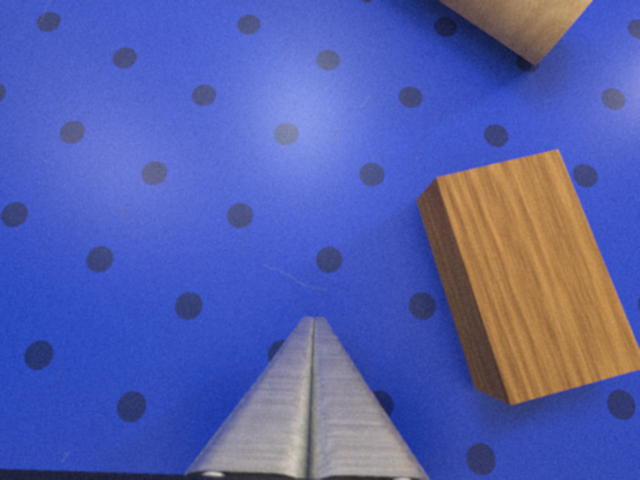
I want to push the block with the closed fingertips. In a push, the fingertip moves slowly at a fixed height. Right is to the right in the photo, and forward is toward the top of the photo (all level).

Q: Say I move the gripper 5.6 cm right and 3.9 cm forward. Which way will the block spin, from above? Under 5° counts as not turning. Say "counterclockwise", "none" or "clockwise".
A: clockwise

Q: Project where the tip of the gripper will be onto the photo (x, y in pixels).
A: [463, 216]

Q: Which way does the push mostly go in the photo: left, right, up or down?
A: right

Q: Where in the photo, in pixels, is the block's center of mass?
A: [515, 272]

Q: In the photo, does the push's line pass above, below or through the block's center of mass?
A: Above it

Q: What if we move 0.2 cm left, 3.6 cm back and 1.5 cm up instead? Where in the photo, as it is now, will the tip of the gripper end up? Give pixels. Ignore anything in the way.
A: [307, 452]

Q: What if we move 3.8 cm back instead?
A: [313, 441]
